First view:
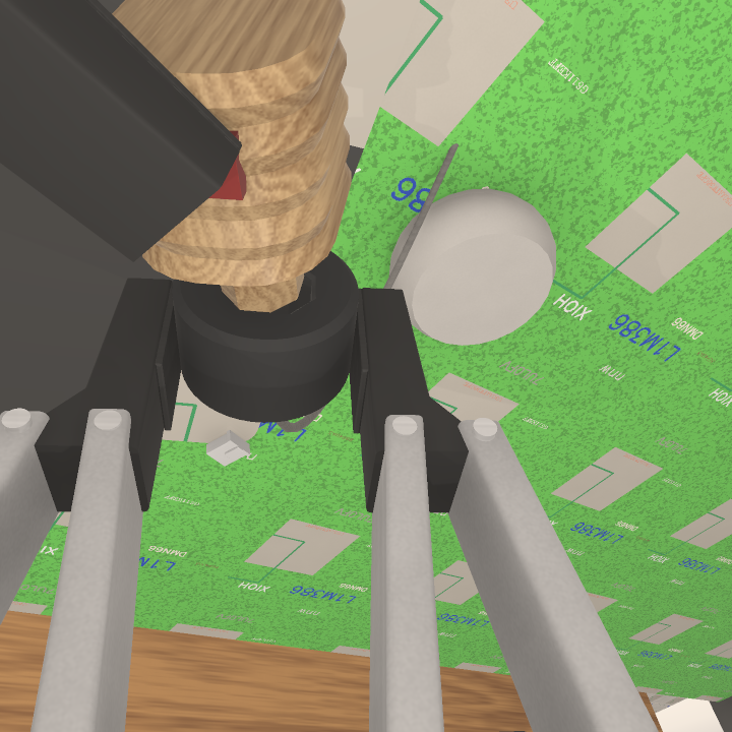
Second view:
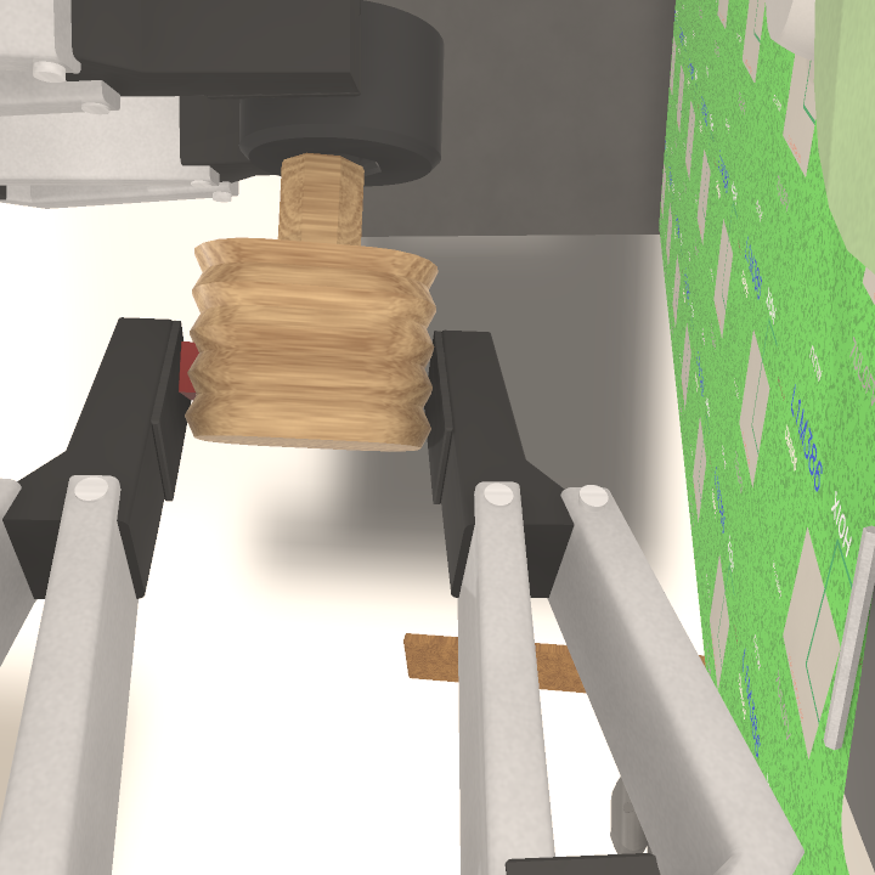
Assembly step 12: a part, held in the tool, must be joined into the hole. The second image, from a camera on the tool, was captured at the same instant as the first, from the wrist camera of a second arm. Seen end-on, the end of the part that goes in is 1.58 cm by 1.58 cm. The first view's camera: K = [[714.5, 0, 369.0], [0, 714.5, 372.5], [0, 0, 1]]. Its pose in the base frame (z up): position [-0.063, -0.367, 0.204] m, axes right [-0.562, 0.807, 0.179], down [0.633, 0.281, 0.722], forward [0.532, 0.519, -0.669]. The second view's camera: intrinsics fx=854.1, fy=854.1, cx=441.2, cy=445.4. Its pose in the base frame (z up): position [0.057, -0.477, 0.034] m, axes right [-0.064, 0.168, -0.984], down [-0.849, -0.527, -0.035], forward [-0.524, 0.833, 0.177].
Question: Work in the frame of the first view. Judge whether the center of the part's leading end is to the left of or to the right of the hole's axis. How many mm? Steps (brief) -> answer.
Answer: Tip at [264, 286], hole at [273, 285]
Gap along the axis ≈ 1.1 mm
Pushed straight in, it lands at [264, 291]
Its miss has a component of 9.6 px left
Scale that way ≈ 4.84 px/mm
Offset = 9.6 / 4.84 = 2.0 mm
Answer: 2.0 mm left
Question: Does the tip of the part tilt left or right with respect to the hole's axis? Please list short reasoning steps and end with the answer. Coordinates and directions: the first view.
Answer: Tip at [264, 286]
50 mm back along its center line: [225, 38]
If it were straight, that would be at [264, 39]
The difference has a component of 39.5 px left
At about 6.54 px/mm, that's 39.5 / 6.54 = 6.0 mm
Its rear end leans asin(6.0 / 50) = 7° that way, so its tip points right
Answer: Right
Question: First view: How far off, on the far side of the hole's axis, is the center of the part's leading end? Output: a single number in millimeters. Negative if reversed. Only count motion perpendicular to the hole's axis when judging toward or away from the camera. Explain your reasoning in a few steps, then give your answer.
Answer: The first view: tip at [264, 286], hole at [273, 285]
The second view: tip at [323, 169], hole at [335, 166]
Let g be the gap along the axis, d the offset away from the first view's camera, and s the offset to the right in the first view
s ≈ -2.0 mm
In the first view it looks -0.4 mm out along the axis: 0.77 g + 0.64 d + 0.01 s = -0.4
In the second view it looks -2.3 mm across the axis (right is positive): 0.98 d + 0.22 s = -2.3
Solving: g = 1.1 mm, d = -1.9 mm
Answer: -1.9
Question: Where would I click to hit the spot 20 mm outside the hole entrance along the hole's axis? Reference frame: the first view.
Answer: [274, 203]
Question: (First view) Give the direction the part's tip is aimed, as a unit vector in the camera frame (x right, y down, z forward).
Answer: [0.01, 0.68, 0.73]
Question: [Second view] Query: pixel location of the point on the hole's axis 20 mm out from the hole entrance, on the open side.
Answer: [333, 267]
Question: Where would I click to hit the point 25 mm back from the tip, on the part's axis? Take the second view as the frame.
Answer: [317, 294]
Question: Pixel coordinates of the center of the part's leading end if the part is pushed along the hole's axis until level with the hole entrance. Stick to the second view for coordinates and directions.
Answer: [323, 163]
